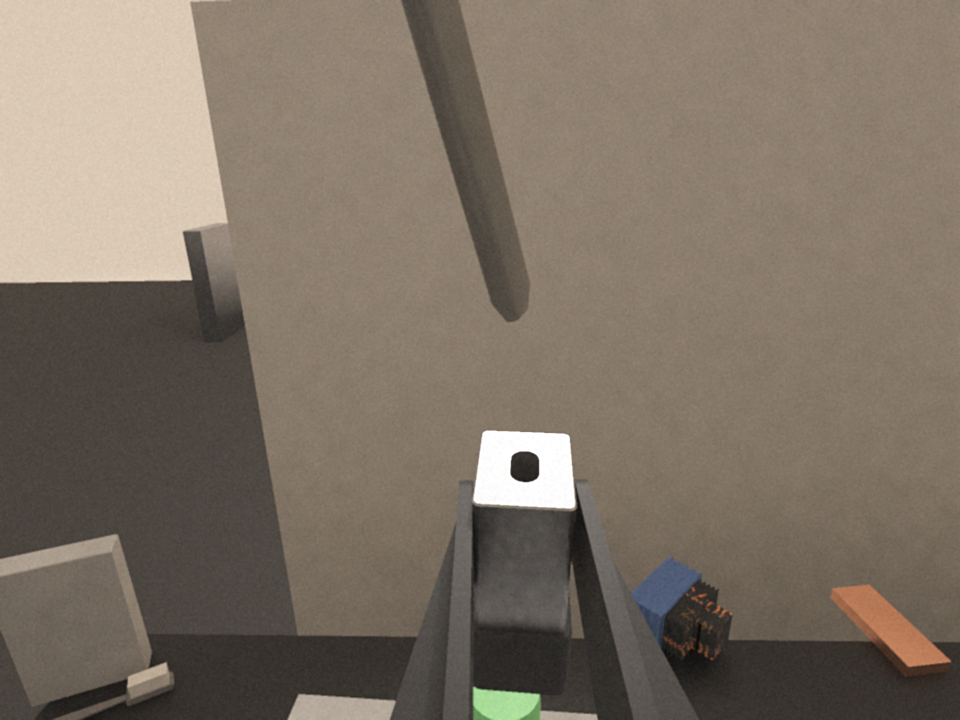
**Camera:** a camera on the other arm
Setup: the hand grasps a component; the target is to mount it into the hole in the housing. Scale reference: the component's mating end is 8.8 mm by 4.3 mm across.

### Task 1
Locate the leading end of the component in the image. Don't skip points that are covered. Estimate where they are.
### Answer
[516, 313]
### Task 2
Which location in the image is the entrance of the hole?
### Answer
[524, 466]
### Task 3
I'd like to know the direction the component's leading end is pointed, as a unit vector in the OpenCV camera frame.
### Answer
[0.27, 0.82, 0.51]
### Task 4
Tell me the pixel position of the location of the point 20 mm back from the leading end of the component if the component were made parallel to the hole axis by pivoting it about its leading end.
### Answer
[519, 186]
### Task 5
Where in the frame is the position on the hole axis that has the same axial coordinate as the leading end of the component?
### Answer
[530, 294]
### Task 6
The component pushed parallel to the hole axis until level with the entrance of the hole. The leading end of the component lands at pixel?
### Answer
[512, 494]
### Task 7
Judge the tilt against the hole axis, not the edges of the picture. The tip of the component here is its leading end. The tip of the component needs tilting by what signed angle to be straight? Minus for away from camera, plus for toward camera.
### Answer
+5°
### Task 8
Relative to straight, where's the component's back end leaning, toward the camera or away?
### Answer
It's leaning toward the camera.
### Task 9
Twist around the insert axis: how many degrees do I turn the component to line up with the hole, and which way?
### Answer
27°, counterclockwise
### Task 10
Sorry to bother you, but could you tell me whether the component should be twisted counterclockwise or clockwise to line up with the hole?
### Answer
Counterclockwise
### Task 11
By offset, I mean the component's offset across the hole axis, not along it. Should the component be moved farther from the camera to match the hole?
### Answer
Yes
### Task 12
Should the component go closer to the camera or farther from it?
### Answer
Farther
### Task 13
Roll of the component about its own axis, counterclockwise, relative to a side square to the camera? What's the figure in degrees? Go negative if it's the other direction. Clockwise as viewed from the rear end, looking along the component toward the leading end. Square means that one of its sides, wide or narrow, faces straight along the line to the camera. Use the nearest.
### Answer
-35
